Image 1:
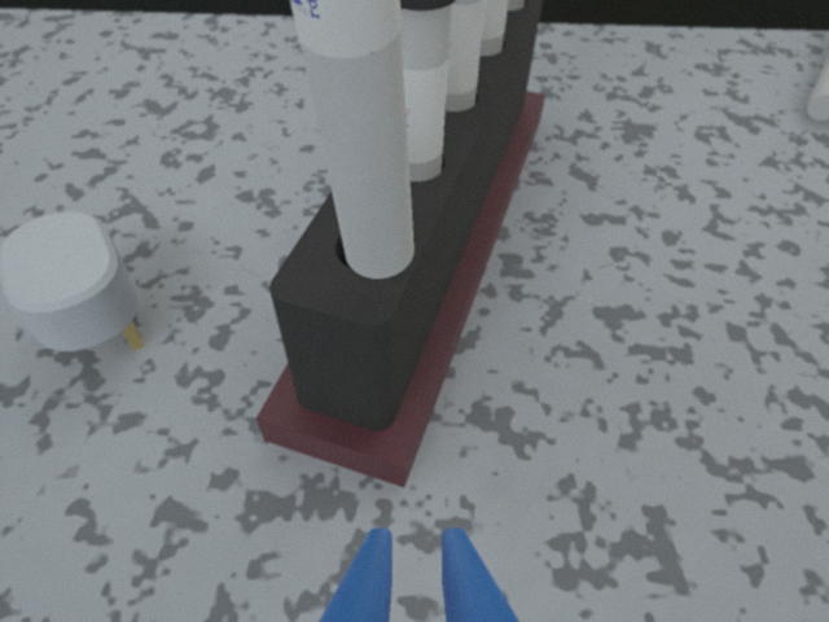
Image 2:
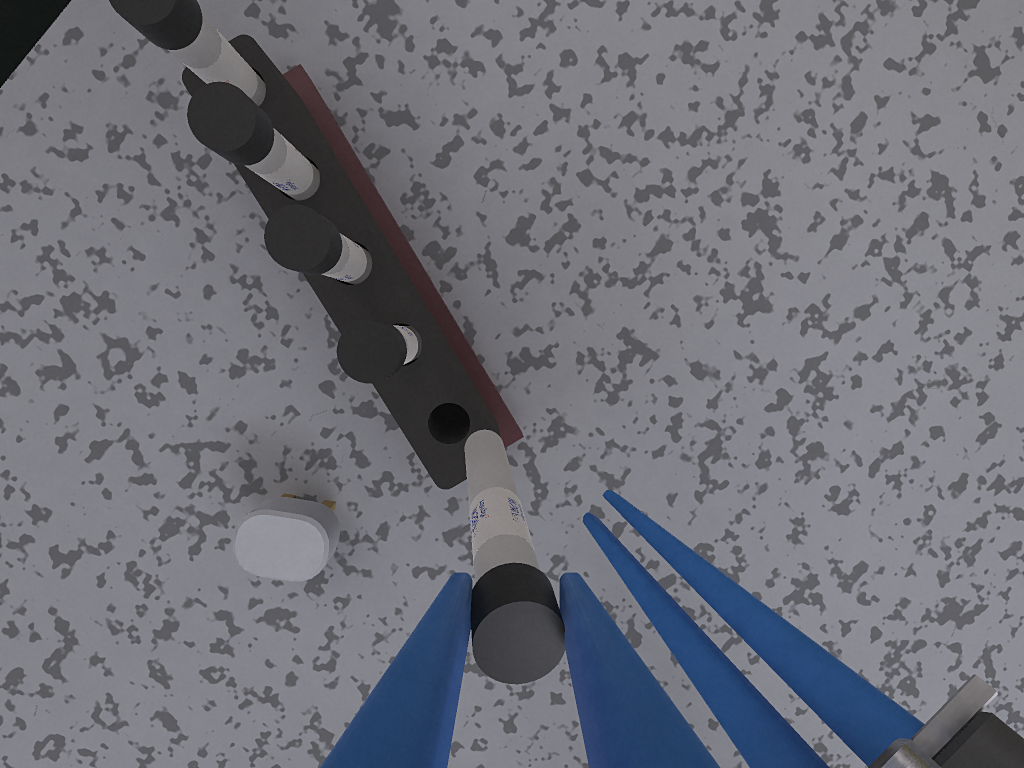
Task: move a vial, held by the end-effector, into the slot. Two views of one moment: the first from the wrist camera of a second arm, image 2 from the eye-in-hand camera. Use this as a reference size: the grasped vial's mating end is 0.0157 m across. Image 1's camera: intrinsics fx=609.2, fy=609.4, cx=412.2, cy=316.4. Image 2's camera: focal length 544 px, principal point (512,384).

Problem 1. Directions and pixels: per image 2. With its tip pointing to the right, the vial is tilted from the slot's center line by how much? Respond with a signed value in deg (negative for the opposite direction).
-3
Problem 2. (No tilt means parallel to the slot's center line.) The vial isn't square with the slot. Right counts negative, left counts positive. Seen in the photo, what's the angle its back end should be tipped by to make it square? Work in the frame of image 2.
3°
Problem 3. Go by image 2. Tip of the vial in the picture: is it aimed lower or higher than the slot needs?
higher
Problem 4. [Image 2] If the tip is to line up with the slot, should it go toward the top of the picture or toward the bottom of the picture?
Up
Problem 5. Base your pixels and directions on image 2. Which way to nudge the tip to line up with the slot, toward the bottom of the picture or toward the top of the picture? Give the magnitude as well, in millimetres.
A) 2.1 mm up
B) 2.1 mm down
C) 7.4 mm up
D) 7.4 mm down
C
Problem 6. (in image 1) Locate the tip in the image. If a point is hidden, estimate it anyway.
(380,253)
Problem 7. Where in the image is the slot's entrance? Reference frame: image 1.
(368,247)
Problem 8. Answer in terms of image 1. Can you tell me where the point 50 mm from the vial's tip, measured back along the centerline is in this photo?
(354,62)
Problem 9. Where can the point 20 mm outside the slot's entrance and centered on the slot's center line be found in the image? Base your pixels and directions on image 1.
(365,187)
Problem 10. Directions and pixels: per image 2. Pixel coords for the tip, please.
(484,447)
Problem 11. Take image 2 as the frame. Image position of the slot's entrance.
(449,423)
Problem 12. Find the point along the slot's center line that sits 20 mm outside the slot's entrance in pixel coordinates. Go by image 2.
(445,432)
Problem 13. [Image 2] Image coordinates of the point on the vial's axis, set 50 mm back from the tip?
(494,502)
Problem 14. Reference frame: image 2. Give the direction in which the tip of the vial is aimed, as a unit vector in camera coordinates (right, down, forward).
[-0.11, -0.23, 0.97]
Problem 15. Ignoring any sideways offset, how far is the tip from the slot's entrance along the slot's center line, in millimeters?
13.9 mm
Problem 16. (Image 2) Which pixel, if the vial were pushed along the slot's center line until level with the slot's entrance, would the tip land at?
(484,440)
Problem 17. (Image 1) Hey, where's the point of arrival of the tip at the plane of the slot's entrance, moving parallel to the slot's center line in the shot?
(381,292)
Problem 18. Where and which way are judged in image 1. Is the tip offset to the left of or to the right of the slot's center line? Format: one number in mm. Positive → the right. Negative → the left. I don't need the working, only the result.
2.8
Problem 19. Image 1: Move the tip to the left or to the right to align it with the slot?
Left
